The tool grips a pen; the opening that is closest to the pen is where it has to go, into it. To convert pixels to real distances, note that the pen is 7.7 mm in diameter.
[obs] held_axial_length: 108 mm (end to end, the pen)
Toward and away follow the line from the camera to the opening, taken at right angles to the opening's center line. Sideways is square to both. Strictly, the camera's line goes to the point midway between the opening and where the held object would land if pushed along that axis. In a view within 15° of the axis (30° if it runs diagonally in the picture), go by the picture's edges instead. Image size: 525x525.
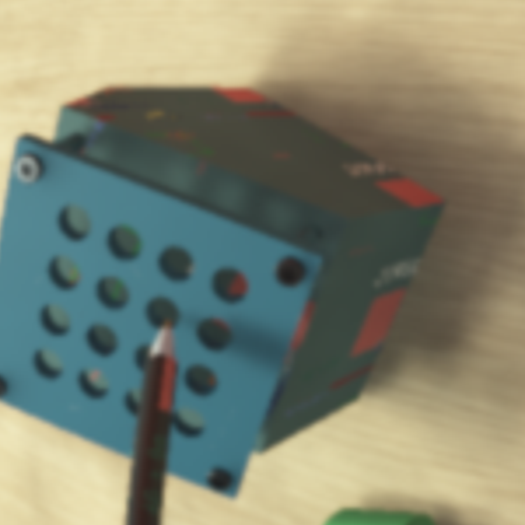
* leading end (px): (168, 320)
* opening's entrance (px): (162, 313)
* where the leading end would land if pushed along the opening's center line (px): (171, 316)
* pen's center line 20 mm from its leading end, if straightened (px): (137, 362)
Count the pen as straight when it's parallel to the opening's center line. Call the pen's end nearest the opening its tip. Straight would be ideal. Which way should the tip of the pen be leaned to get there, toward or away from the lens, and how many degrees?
Away from the lens, 17.5°
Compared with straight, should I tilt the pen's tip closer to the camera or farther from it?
Farther from the camera.
